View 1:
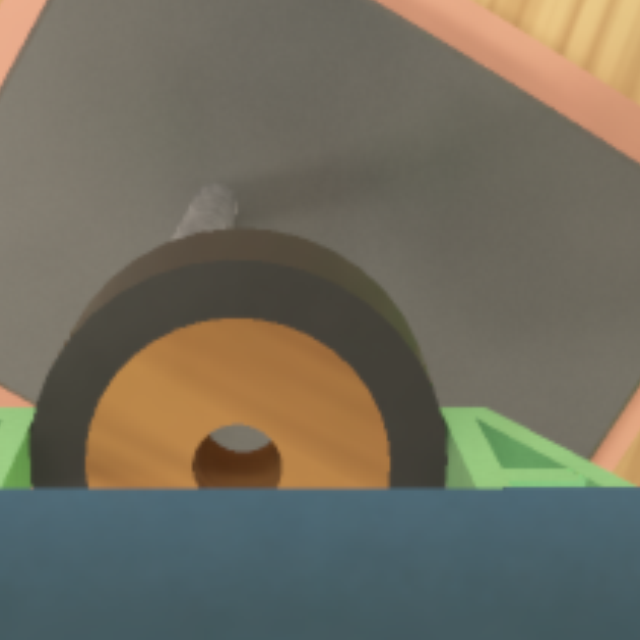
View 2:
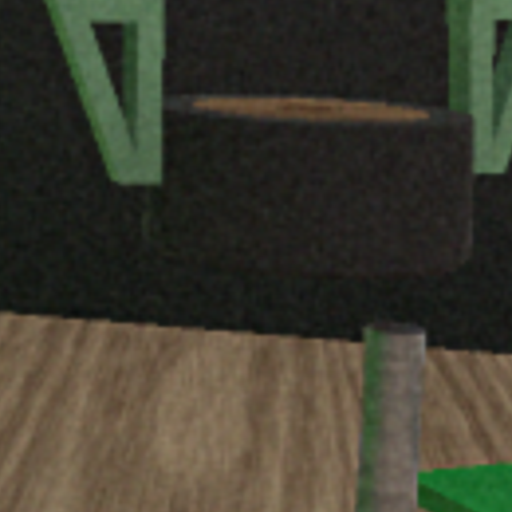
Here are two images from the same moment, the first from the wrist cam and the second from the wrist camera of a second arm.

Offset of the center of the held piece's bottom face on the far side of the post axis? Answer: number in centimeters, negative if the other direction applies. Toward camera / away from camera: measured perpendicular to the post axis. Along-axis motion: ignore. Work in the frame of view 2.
0.45
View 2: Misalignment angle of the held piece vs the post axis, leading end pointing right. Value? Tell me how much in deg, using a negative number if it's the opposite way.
1.3
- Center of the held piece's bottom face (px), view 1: x=242, y=413
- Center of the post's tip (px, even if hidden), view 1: x=169, y=312
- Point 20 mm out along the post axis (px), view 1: x=145, y=366
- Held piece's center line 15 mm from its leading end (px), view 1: x=237, y=466
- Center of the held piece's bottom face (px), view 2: x=305, y=249
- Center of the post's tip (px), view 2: x=395, y=328
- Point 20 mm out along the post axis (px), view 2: x=406, y=138
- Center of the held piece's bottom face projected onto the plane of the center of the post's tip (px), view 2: x=301, y=310
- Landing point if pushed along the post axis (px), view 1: x=246, y=393
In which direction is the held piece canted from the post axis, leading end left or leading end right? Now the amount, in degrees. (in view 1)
Left, 1.3 degrees
